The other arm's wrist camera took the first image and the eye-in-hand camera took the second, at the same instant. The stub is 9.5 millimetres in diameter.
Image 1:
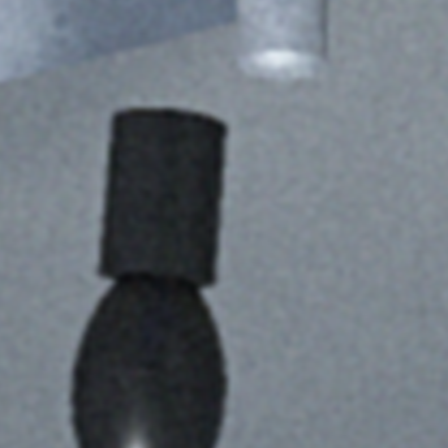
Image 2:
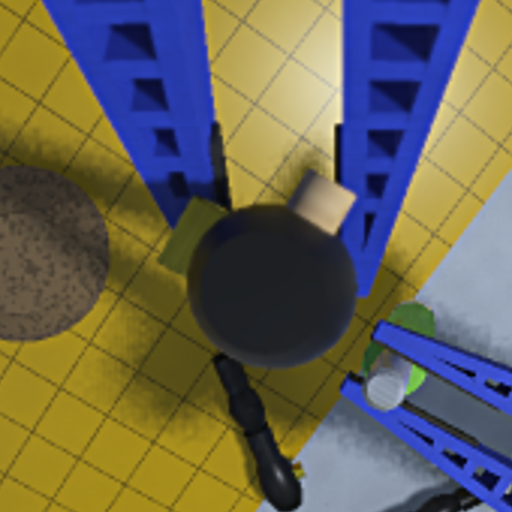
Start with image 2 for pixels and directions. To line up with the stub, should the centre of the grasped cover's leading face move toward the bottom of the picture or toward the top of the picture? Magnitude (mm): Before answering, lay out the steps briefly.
Leading end at (305, 260), stub at (382, 390)
Gap along the axis ≈ 0.8 mm
Pushed straight on, it lands at (306, 260)
Its miss has a component of 130.0 px toward the top of the picture
Scale that way ≈ 4.62 px/mm
Offset = 130.0 / 4.62 = 28.1 mm
=> Down, 28.1 mm
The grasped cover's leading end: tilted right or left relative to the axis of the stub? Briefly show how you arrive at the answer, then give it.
Leading end at (305, 260)
50 mm back along its center line: (290, 272)
If it were straight, that would be at (261, 271)
The difference has a component of 28.6 px right
At about 5.93 px/mm, that's 28.6 / 5.93 = 4.8 mm
Its back end leans asin(4.8 / 50) = 6° that way, so its leading end points left
=> Left
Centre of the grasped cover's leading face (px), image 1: (169, 120)
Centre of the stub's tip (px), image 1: (280, 72)
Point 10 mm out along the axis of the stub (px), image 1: (279, 168)
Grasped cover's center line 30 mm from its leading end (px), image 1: (150, 363)
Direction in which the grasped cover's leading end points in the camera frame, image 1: [0.05, -0.95, 0.30]
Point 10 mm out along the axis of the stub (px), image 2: (379, 398)
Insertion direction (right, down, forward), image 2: [0.06, -0.16, 0.98]
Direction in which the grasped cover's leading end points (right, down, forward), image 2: [-0.03, -0.17, 0.99]
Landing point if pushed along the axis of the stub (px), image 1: (169, 114)
